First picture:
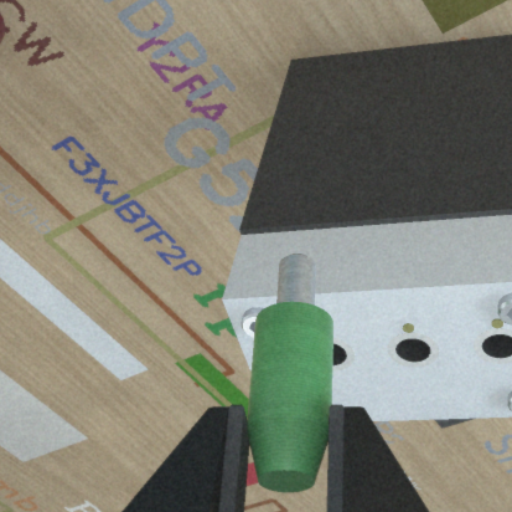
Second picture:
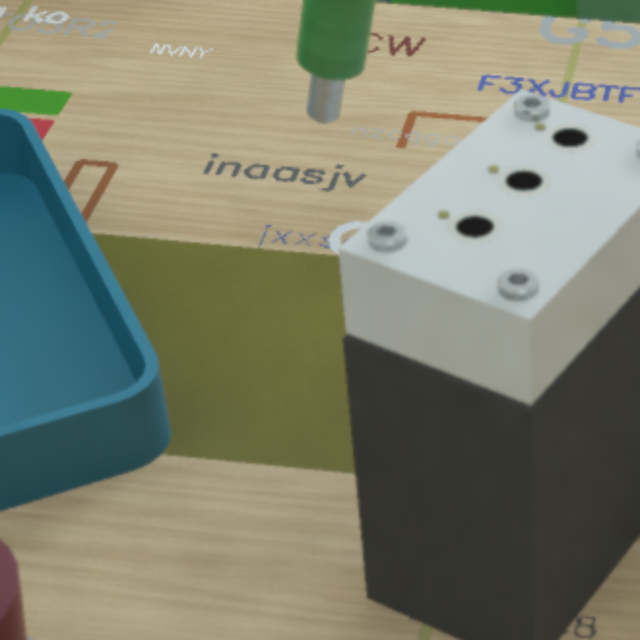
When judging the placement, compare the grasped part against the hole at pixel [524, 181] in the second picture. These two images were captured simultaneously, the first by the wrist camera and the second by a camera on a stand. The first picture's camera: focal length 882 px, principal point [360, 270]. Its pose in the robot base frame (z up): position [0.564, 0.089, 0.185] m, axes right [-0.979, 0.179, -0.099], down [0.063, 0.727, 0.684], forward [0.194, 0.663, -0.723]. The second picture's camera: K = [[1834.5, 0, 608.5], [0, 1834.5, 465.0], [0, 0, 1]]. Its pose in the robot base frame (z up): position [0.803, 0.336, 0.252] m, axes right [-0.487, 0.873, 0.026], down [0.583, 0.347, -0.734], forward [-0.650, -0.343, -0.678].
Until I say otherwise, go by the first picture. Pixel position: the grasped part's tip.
[297, 261]
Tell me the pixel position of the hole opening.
[413, 350]
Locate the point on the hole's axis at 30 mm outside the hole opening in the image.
[402, 498]
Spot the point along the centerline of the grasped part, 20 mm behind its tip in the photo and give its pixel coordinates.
[291, 379]
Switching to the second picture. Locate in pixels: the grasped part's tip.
[322, 116]
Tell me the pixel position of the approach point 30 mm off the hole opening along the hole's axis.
[522, 17]
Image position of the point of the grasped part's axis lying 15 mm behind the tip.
[333, 38]
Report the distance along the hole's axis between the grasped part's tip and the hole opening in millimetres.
9 mm
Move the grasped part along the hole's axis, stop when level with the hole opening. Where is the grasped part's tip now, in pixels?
[326, 163]
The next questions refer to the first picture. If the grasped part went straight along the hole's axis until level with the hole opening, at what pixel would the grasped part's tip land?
[306, 222]
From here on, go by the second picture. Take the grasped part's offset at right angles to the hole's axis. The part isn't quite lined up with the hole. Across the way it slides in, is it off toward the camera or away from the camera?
away
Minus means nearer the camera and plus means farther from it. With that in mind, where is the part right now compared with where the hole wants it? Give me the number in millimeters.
+7 mm
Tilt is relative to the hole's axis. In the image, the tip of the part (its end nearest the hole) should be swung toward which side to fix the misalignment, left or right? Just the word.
right
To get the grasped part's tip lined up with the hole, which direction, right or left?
Right
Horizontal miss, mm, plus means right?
-32 mm
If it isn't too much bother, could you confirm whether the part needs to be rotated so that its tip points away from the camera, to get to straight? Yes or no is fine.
No
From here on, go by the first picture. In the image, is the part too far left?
Yes
